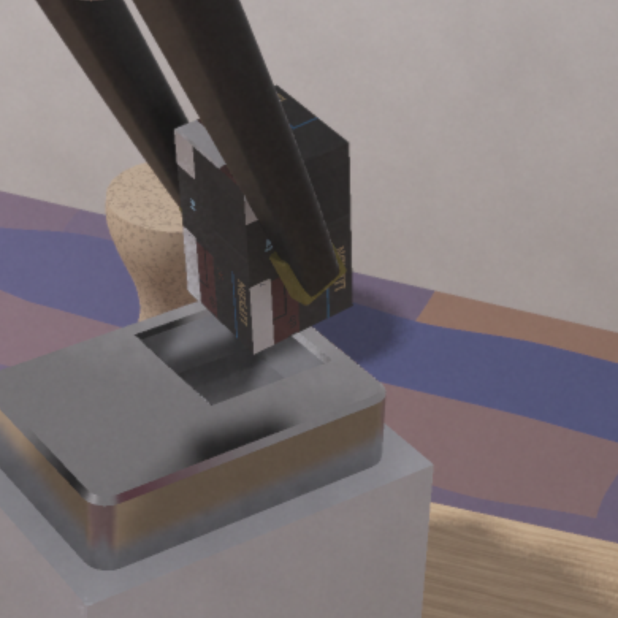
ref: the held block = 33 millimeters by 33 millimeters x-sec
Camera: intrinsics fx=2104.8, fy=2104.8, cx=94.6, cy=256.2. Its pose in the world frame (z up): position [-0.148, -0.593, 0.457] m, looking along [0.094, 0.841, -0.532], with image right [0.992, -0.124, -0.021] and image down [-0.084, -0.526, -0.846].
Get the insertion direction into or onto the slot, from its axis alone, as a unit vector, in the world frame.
[0.00, 0.00, -1.00]

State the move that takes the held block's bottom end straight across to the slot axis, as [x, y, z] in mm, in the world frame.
[-7.5, 15.7, 0.0]

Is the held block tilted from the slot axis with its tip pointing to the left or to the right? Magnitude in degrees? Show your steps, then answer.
Tip at (269,299)
20 mm back along its center line: (266,244)
If it were straight, that would be at (271,239)
The difference has a component of 4.6 px to the left
At about 3.66 px/mm, that's 4.6 / 3.66 = 1.3 mm
Its rear end leans asin(1.3 / 20) = 4° that way, so its tip points to the right
Answer: Right, 4°

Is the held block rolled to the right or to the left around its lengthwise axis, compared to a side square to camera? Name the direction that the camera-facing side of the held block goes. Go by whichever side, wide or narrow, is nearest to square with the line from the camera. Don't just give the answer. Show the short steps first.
Across its tip, its midline runs from (222,322) to (316,277)
Square to the camera, that would run from (212,302) to (327,296)
So it's rolled about 32° to the right
Answer: Right

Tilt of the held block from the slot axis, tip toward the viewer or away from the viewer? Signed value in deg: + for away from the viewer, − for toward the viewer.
8

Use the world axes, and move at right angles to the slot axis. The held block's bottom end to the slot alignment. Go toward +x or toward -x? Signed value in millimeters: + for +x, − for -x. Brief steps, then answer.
Move to the right ≈ -10.5 mm, along [0.98, -0.20, 0.00]
Move away from the viewer ≈ 13.9 mm, along [0.20, 0.98, 0.00]
x: -10.5 × 0.98 + 13.9 × 0.2 = -7.5 mm
Answer: -7.5

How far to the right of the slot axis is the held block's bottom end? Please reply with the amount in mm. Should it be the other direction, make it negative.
10.5

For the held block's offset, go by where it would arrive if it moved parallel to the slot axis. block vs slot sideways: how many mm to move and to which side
10.5 mm, left

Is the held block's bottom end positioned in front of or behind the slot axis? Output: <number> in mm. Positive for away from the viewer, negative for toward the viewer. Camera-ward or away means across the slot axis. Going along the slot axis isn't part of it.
-13.9

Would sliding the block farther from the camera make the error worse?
No

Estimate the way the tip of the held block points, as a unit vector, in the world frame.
[0.09, 0.12, -0.99]
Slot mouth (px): (232,347)
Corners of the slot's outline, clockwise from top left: (140,335), (250,297), (325,359), (212,401)
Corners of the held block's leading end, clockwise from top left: (191,292), (284,248), (350,307), (254,353)
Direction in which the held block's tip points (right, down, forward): [0.09, 0.77, 0.63]
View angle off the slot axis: 55°
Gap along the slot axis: 26.0 mm
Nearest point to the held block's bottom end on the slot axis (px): (233,272)
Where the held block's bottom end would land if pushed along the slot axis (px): (267,375)
